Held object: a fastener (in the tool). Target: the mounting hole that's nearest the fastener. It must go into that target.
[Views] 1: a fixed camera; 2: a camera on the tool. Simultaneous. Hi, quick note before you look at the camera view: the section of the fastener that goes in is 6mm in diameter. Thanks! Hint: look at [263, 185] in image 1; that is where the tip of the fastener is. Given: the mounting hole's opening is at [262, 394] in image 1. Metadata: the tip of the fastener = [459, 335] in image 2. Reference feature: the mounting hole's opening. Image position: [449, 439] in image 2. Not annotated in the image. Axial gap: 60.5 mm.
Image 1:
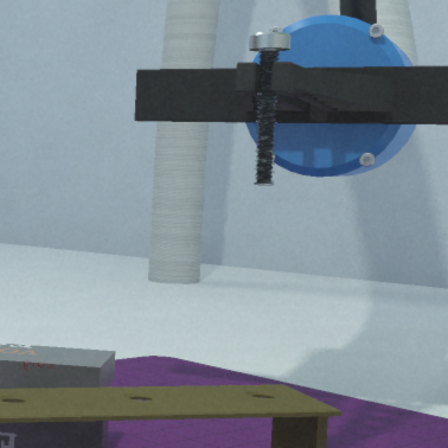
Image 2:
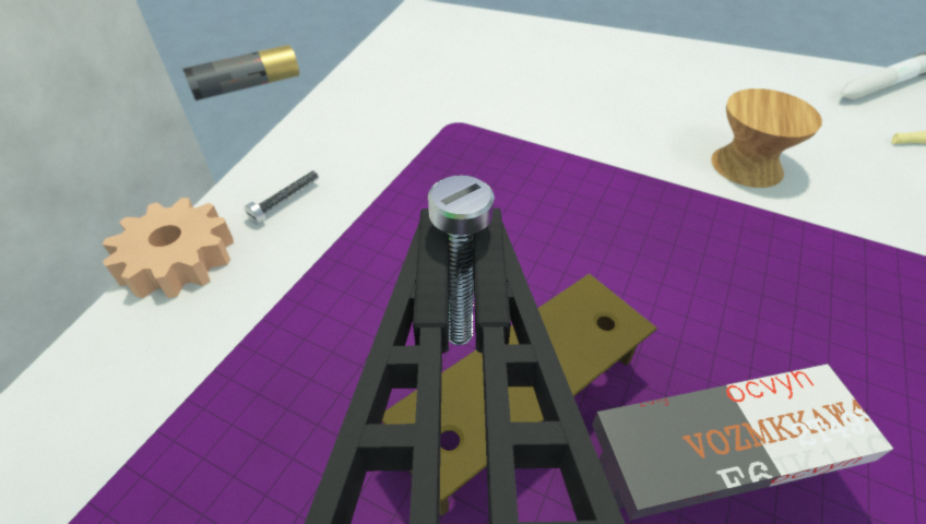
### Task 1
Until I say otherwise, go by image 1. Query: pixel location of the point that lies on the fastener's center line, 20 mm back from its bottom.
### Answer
[266, 114]
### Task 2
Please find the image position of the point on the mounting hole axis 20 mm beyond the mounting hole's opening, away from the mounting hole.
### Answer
[266, 326]
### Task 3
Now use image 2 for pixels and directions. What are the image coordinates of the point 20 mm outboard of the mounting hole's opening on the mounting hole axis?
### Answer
[447, 409]
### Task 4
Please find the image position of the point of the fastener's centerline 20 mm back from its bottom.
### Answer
[460, 279]
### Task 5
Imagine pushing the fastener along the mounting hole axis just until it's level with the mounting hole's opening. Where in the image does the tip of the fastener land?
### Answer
[459, 445]
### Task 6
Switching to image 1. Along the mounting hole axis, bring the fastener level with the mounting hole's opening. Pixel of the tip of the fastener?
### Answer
[252, 391]
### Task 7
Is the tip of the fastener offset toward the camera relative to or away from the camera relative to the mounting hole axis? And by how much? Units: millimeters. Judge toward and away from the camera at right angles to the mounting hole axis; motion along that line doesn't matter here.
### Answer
2.8 mm away
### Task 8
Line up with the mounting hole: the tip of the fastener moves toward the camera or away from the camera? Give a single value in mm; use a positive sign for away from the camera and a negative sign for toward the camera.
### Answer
-2.8
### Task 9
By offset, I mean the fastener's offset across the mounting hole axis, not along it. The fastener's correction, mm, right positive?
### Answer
2.9 mm
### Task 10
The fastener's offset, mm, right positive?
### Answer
-2.9 mm
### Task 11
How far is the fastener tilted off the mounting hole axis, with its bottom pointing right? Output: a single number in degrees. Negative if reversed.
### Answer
0.6
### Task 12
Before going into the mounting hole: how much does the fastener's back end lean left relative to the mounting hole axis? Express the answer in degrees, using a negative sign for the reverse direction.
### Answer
0.6
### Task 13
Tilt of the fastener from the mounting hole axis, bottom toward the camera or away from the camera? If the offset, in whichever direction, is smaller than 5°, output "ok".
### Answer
ok
